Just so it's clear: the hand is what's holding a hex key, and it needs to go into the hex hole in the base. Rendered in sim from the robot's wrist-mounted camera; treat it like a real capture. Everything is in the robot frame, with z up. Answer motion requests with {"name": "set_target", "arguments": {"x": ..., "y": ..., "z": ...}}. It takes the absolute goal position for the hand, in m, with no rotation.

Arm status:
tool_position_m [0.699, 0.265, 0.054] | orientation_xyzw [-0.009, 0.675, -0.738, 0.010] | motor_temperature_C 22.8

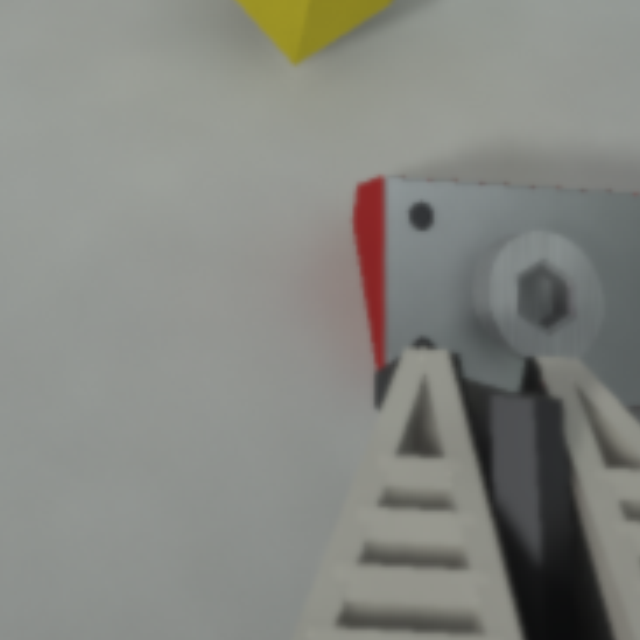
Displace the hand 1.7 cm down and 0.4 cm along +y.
{"name": "set_target", "arguments": {"x": 0.699, "y": 0.269, "z": 0.037}}
